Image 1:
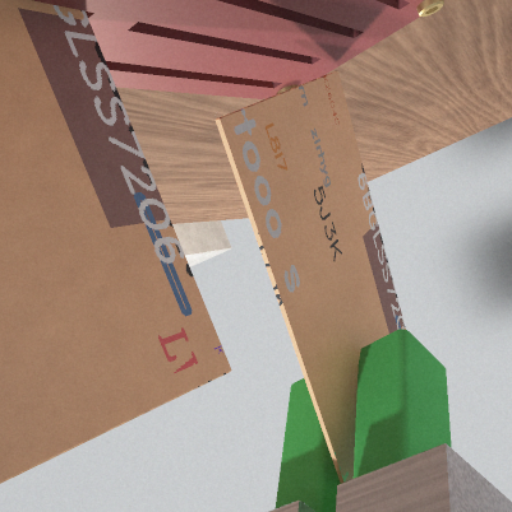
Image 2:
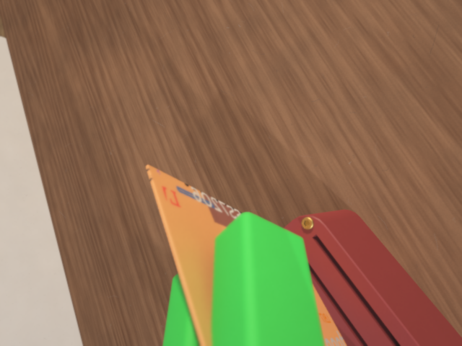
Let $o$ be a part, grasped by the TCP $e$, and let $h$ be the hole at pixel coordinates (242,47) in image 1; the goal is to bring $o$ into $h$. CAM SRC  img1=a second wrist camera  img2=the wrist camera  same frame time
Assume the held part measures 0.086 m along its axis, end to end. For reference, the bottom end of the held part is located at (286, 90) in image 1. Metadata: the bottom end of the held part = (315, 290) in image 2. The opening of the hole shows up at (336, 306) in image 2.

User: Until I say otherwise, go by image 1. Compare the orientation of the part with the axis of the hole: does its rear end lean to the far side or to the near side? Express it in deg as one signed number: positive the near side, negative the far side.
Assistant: -17
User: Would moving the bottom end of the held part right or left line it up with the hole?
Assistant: Left
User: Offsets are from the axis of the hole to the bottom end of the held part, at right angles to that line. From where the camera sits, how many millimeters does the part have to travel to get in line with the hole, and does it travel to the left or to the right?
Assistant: 5 mm, to the left
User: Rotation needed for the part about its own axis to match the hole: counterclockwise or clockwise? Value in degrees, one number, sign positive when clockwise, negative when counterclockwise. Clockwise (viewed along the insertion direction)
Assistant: -2
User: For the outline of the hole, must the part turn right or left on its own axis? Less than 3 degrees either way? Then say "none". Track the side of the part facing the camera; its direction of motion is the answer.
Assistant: none
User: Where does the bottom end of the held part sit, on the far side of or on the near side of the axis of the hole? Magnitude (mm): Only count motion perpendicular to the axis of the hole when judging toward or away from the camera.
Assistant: 8 mm to the far side
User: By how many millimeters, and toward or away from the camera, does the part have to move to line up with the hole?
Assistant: 8 mm toward the camera.
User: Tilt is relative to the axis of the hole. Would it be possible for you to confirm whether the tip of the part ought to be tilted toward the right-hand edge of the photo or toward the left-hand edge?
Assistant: It ought to be tilted toward the left-hand edge.
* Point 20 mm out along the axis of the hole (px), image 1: (283, 154)
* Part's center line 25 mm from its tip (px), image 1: (323, 216)
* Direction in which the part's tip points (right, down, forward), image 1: [-0.29, -0.86, -0.42]
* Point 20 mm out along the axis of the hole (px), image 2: (319, 322)
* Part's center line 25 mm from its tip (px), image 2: (291, 285)
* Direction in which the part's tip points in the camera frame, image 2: [0.53, 0.35, 0.77]
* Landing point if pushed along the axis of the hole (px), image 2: (321, 286)
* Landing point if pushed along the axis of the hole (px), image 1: (271, 52)
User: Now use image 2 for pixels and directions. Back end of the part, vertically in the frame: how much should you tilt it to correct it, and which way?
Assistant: 18°, down
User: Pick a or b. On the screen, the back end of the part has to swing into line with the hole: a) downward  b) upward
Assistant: a
